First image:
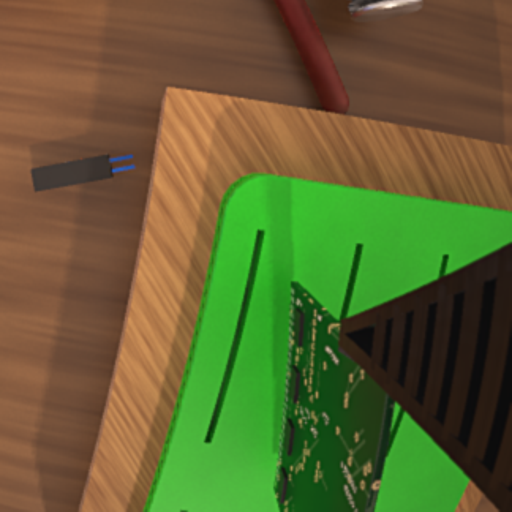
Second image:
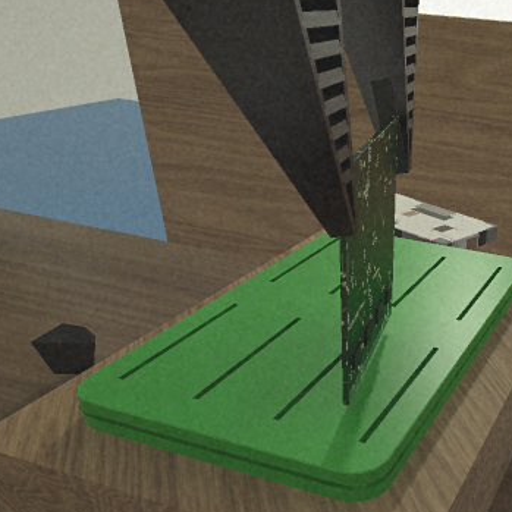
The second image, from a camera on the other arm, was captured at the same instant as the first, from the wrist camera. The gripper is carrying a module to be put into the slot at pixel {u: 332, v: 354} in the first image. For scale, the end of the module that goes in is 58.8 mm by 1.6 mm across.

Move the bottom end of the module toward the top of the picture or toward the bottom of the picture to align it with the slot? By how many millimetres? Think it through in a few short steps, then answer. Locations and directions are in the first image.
Leading end at [287, 391], slot at [332, 354]
Gap along the axis ≈ 3.6 mm
Pushed straight in, it lands at [284, 386]
Its miss has a component of 29.5 px toward the bottom of the picture
Scale that way ≈ 3.53 px/mm
Offset = 29.5 / 3.53 = 8.4 mm
Final answer: Up, 8.4 mm

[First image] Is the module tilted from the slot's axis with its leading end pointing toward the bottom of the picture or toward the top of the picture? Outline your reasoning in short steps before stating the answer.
Leading end at [287, 391]
50 mm back along its center line: [334, 496]
If it were straight, that would be at [343, 502]
The difference has a component of 7.5 px toward the top of the picture
At about 4.59 px/mm, that's 7.5 / 4.59 = 1.6 mm
Its back end leans asin(1.6 / 50) = 2° that way, so its leading end points toward the bottom of the picture
Final answer: Down

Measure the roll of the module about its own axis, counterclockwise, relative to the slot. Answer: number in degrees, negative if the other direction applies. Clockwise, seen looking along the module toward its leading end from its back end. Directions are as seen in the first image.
12

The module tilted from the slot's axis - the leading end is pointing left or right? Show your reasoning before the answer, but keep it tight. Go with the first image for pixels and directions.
Leading end at [287, 391]
50 mm back along its center line: [334, 496]
If it were straight, that would be at [343, 502]
The difference has a component of 10.8 px left
At about 5.15 px/mm, that's 10.8 / 5.15 = 2.1 mm
Its back end leans asin(2.1 / 50) = 2° that way, so its leading end points right
Final answer: Right

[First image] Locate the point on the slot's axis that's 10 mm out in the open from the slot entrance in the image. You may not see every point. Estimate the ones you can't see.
[344, 368]

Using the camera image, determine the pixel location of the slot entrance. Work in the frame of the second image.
[326, 371]

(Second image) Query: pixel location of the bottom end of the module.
[370, 354]

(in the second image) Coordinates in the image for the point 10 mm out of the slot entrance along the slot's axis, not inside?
[324, 344]

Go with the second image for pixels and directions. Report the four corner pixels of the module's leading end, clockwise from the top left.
[386, 314], [391, 314], [349, 404], [343, 403]

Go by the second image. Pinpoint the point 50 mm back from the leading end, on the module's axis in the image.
[371, 204]

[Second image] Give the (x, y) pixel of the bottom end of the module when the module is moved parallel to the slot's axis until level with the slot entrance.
[370, 363]

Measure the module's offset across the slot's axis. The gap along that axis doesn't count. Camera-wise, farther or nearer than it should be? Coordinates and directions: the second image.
Farther

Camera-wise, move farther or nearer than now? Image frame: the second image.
Nearer
